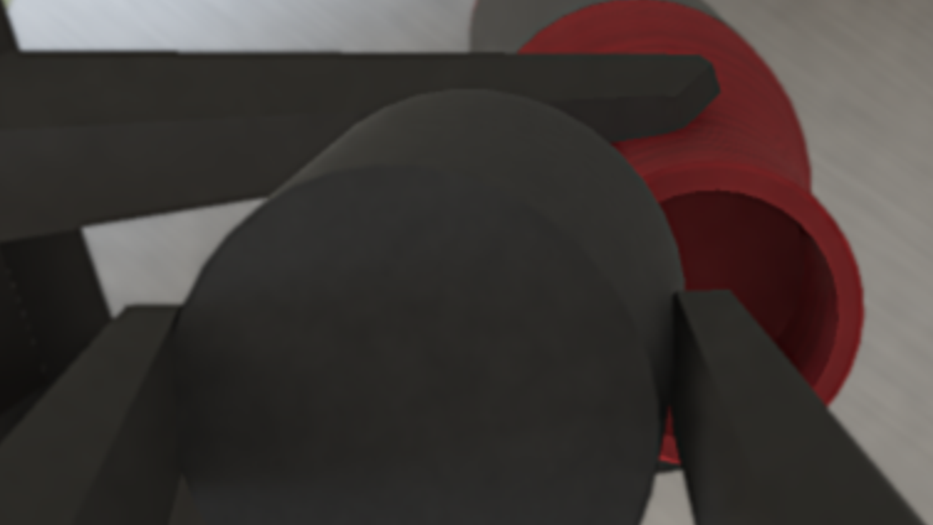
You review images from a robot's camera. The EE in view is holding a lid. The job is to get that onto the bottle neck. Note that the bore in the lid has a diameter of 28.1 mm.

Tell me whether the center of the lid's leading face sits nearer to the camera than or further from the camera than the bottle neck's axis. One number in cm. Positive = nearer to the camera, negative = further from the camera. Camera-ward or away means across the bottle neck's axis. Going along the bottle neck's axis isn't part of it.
0.95

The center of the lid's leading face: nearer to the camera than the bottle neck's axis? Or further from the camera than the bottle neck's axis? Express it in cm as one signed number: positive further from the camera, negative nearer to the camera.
-0.95

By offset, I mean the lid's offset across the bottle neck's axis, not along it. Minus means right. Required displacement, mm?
-17.6 mm

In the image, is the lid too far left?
Yes

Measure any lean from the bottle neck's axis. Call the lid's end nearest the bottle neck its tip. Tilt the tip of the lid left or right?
Left

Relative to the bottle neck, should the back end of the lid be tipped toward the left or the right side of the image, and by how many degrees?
Toward the right side, 13 degrees
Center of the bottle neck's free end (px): x=710, y=316
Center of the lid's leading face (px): x=478, y=292
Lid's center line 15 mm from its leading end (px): x=430, y=372
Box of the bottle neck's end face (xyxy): [560, 168, 859, 462]
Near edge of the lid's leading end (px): x=426, y=93
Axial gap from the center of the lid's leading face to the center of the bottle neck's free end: 0.60 cm
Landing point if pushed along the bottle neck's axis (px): x=476, y=265
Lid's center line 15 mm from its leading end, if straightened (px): x=482, y=373
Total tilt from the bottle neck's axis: 14°
